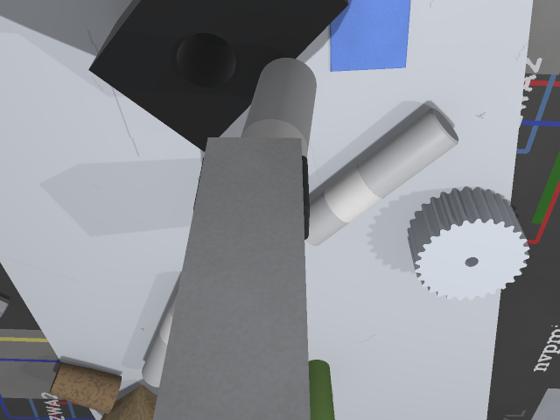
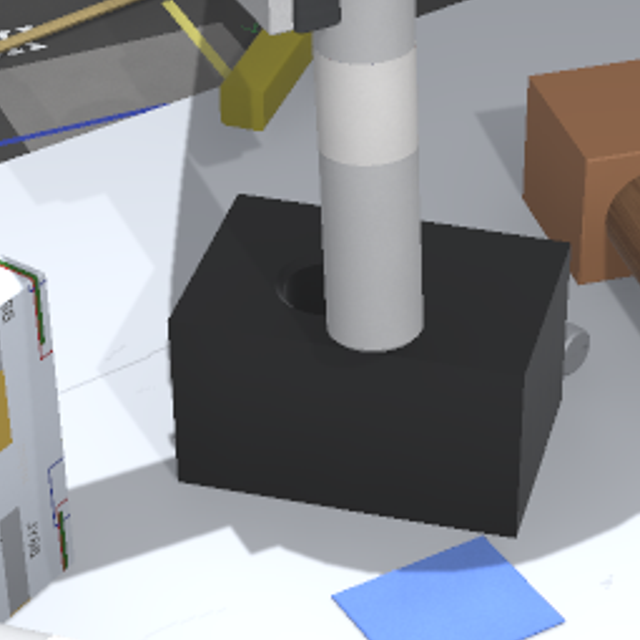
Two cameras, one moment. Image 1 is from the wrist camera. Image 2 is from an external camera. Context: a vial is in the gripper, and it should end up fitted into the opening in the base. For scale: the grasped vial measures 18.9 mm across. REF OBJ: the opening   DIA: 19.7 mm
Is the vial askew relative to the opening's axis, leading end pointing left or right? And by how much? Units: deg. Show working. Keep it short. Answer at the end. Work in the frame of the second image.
Leading end at (375, 329)
50 mm back along its center line: (366, 95)
If it were straight, that would be at (375, 107)
The difference has a component of 9.1 px left
At about 5.42 px/mm, that's 9.1 / 5.42 = 1.7 mm
Its tail end leans asin(1.7 / 50) = 2° that way, so its leading end points right
So: Right, 2 degrees
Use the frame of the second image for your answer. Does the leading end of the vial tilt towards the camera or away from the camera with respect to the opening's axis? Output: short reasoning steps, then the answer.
If it were straight, the vial would be seen about 54° from end-on
It's seen about 60° from end-on
Its tail end leans 60 - 54 = 6° away from the camera, so its leading end points towards the camera
So: Towards
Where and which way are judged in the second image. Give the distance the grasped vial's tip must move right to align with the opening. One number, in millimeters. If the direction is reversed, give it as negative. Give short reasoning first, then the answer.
Leading end at (375, 329), opening at (330, 283)
Gap along the axis ≈ 7.0 mm
Pushed straight in, it lands at (375, 358)
Its miss has a component of 44.4 px right
Scale that way ≈ 4.94 px/mm
Offset = 44.4 / 4.94 = 9.0 mm
So: -9.0
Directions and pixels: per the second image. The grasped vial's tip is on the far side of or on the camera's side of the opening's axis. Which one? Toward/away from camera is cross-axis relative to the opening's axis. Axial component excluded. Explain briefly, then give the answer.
The second image: leading end at (375, 329), opening at (330, 283)
The first image: leading end at (288, 83), opening at (205, 63)
Let g be the gap along the axis, d the offset away from the second image's camera, and s the offset to the right in the second image
s ≈ 9.0 mm
In the second image it looks -9.1 mm out along the axis: 0.82 g + 0.57 d - 0.01 s = -9.1
In the first image it looks 27.2 mm across the axis (right is positive): -0.99 d + 0.17 s = 27.2
Solving: g = 7.0 mm, d = -25.9 mm
So: Camera's side
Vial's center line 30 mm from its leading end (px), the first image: (277, 130)
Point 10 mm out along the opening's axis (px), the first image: (202, 76)
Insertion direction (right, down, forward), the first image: [0.01, -0.63, 0.78]
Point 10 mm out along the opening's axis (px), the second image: (329, 242)
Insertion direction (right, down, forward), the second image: [-0.03, 0.77, 0.64]
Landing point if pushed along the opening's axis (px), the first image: (288, 74)
